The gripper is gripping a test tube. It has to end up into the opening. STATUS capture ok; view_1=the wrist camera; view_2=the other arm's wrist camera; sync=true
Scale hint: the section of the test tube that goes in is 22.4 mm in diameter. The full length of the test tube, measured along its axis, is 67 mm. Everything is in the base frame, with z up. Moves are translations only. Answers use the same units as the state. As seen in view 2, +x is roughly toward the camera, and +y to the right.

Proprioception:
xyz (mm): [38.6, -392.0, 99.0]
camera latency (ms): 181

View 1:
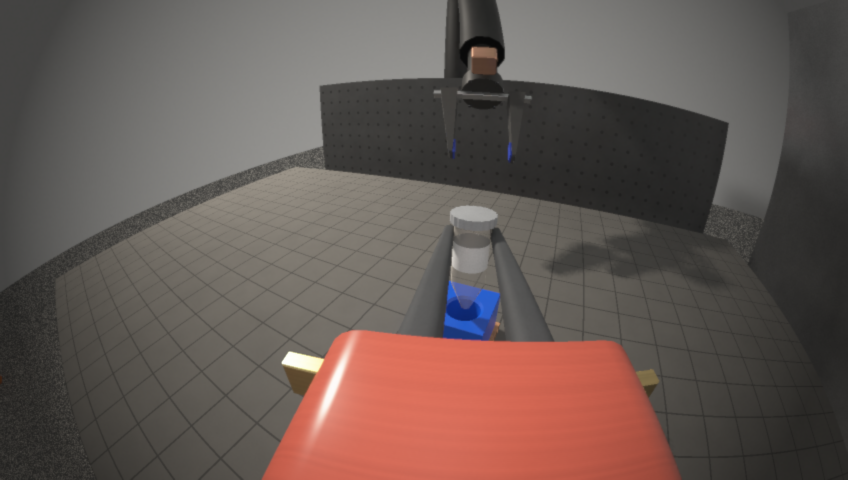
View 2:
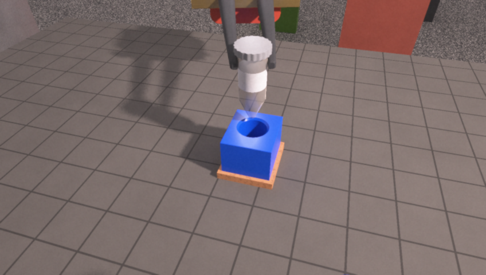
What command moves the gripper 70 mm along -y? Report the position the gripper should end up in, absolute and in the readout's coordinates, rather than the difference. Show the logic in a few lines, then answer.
Now at [38.6, -392.0, 99.0]
Move by [0.0, -70.0, 0.0]
x: 38.6 + 0.0 = 38.6
y: -392.0 - 70.0 = -462.0
z: 99.0 + 0.0 = 99.0
So: [38.6, -462.0, 99.0]
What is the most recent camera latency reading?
181 ms
